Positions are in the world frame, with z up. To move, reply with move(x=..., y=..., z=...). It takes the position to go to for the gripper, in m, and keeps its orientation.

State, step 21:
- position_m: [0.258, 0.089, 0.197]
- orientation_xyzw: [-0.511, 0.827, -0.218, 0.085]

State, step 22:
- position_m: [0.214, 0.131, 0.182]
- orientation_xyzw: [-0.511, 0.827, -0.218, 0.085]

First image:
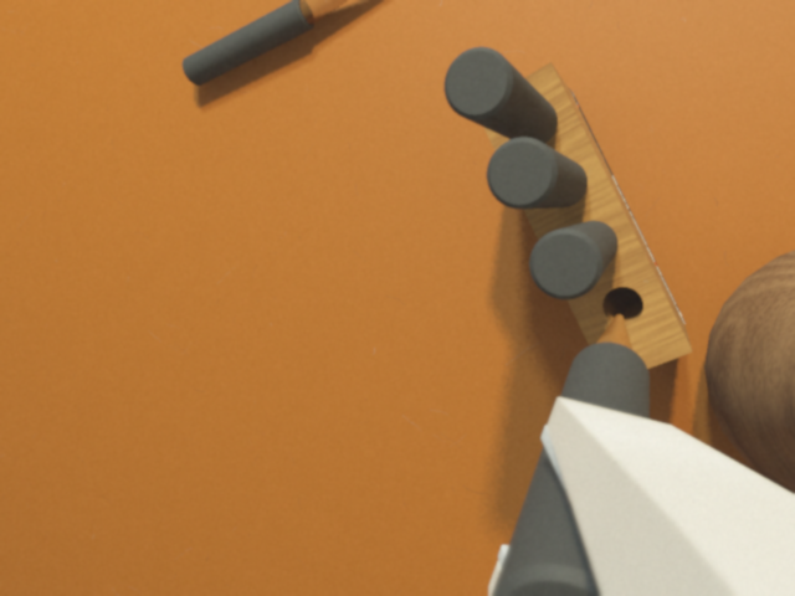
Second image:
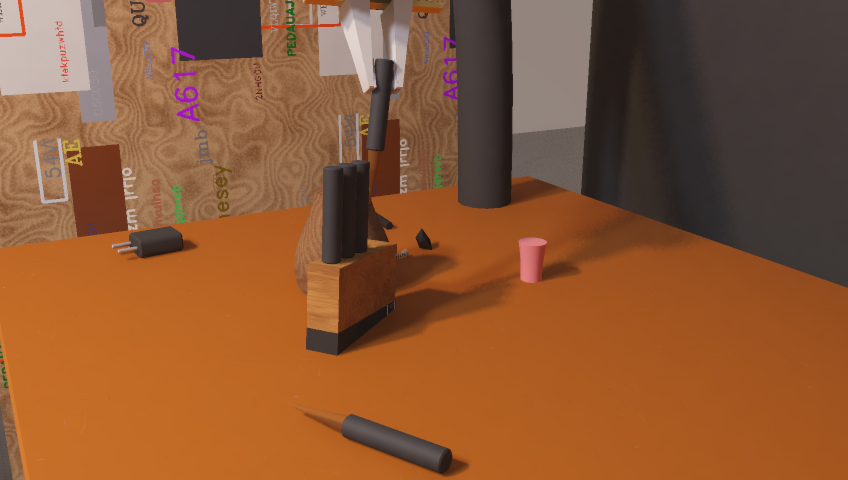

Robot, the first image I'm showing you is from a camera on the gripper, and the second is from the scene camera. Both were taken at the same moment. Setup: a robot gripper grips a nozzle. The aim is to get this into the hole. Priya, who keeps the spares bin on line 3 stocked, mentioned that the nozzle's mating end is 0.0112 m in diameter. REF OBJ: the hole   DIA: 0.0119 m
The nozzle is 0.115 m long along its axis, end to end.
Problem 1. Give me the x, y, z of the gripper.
[0.214, 0.131, 0.182]

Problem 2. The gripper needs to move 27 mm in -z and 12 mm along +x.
move(x=0.226, y=0.131, z=0.155)
